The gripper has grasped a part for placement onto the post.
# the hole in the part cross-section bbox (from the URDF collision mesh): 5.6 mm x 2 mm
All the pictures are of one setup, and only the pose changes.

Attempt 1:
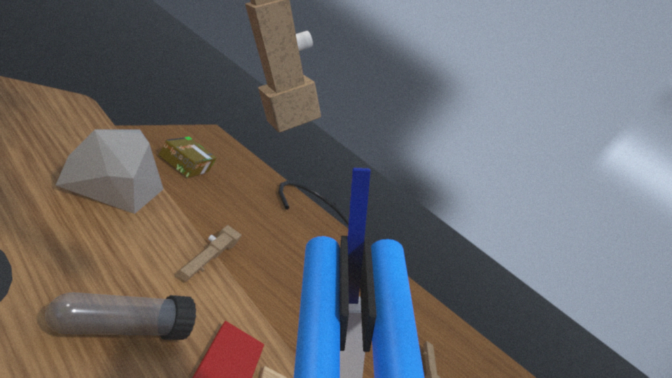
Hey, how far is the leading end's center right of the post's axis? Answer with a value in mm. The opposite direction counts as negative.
-21.5
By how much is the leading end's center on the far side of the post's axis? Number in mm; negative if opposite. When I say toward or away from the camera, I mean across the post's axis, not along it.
15.7
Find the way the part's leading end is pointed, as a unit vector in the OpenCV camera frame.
[0.15, 0.81, 0.57]
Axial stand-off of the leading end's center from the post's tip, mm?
9.9 mm

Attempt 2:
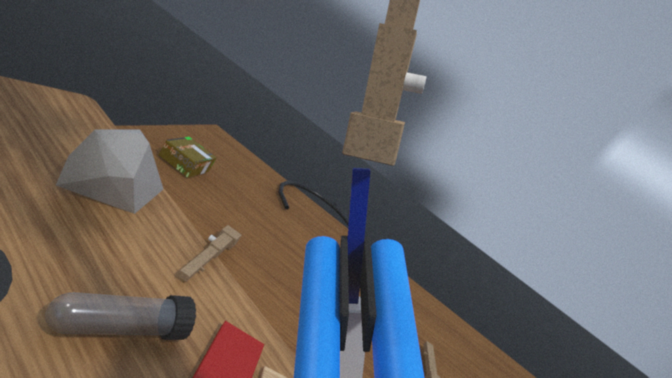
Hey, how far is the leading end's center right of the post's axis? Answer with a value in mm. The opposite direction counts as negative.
2.1
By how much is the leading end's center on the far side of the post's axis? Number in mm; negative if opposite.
-1.4
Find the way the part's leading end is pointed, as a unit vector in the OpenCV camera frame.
[-0.20, 0.95, 0.25]
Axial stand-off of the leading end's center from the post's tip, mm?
4.1 mm

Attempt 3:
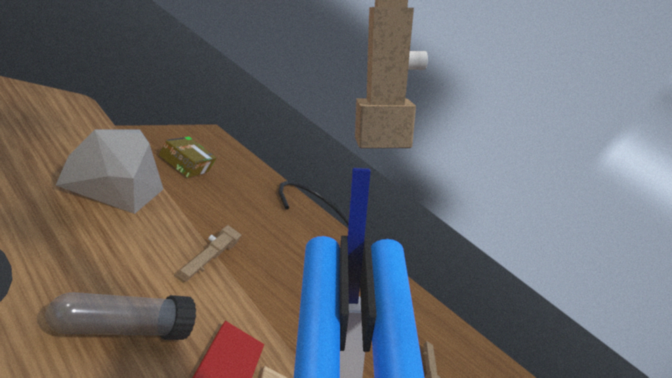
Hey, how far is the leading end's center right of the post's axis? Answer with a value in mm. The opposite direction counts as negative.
5.3
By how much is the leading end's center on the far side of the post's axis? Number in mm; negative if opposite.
-0.5
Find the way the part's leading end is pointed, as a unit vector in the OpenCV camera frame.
[-0.02, 0.92, 0.38]
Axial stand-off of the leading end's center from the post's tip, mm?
8.5 mm

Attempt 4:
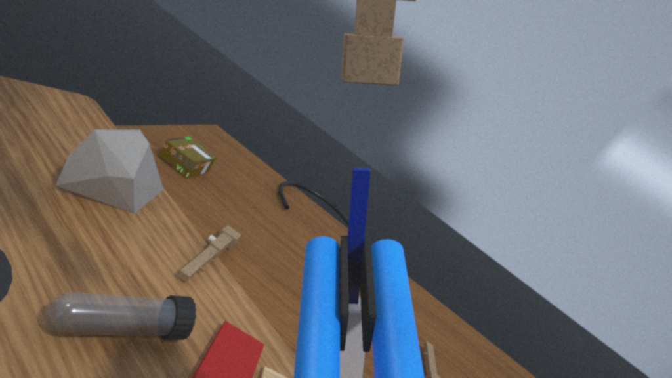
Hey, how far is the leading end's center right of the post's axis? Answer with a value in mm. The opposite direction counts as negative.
0.0
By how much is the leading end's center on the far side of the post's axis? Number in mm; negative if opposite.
0.0
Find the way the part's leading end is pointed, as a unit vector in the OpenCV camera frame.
[-0.05, 0.92, 0.39]
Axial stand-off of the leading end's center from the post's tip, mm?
25.4 mm
